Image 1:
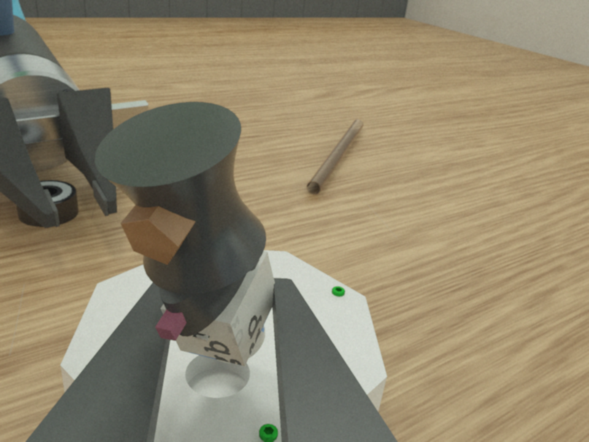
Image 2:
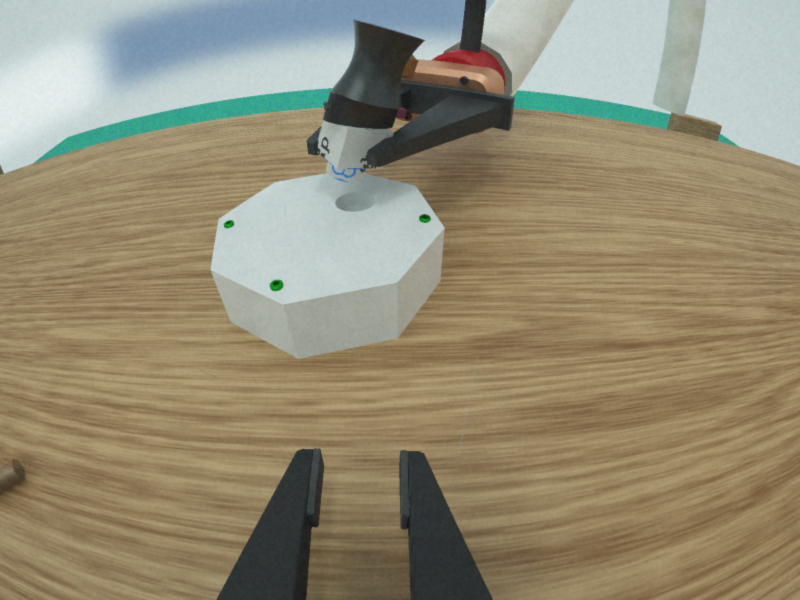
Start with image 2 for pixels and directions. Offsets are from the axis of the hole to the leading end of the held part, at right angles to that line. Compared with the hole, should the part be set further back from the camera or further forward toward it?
Further forward
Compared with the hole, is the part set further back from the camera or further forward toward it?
Further back
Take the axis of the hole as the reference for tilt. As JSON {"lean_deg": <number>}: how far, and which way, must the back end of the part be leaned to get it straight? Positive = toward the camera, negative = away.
{"lean_deg": 2}
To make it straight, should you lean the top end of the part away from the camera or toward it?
toward
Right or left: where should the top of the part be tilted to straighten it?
left
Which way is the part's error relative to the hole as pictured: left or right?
Left
